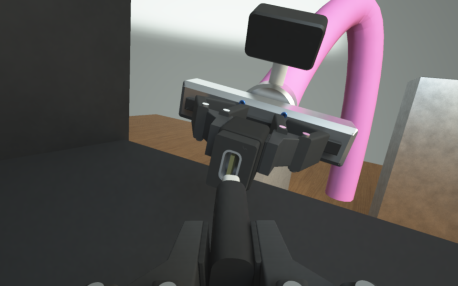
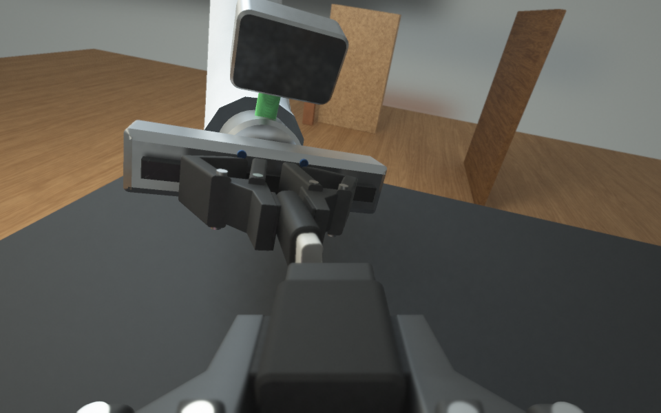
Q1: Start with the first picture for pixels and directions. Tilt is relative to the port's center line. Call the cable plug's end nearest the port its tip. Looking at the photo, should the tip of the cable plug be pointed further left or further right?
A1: It should be pointed further right.

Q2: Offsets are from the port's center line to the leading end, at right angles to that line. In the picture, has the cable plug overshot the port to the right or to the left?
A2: It has overshot to the right.

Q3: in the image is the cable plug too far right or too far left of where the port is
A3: too far right

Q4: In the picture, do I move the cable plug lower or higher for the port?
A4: Move it higher in the picture.

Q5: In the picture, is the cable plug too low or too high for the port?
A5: It's too low in the picture.

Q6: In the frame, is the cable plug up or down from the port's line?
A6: It's down from the line in the frame.

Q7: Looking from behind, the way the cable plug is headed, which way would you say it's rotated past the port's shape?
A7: Counterclockwise.

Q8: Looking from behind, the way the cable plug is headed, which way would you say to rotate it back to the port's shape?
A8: Clockwise.

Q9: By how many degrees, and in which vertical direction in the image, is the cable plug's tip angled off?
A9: 3° up

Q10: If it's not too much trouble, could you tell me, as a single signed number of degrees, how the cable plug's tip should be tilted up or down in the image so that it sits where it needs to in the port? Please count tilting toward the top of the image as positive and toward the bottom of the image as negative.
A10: -3°

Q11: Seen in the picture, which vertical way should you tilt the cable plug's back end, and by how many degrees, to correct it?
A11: Up, 3°

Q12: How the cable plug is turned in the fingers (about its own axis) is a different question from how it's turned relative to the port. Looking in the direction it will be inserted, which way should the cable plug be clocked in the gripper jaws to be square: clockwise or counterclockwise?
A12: Counterclockwise

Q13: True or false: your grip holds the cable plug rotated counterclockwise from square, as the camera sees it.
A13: False
